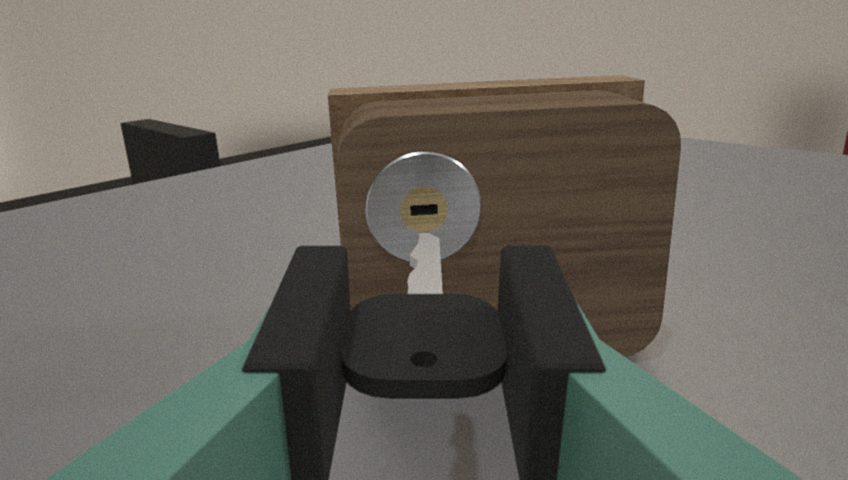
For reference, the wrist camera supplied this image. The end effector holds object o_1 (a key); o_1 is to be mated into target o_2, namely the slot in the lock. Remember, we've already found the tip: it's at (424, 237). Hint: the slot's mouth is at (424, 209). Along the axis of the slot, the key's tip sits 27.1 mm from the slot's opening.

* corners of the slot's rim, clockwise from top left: (410, 205), (437, 203), (437, 214), (410, 216)
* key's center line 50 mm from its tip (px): (424, 378)
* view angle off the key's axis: 24°
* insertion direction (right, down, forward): [-0.10, -0.34, 0.94]
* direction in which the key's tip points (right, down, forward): [0.00, -0.40, 0.91]
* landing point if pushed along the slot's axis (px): (413, 202)
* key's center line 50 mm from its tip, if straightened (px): (459, 357)
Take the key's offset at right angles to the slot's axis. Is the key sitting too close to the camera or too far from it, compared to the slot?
Too close
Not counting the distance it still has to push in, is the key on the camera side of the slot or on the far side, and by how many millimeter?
On the camera side, 2.9 mm.
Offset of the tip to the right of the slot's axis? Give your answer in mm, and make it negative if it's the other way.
-2.0
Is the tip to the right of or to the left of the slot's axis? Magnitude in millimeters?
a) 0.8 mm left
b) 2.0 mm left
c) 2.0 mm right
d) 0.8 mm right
b
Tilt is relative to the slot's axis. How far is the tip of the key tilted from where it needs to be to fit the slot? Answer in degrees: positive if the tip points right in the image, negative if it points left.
+7°
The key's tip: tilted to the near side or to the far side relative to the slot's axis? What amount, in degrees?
near side, 2°
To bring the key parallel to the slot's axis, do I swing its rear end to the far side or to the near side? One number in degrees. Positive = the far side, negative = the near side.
-2
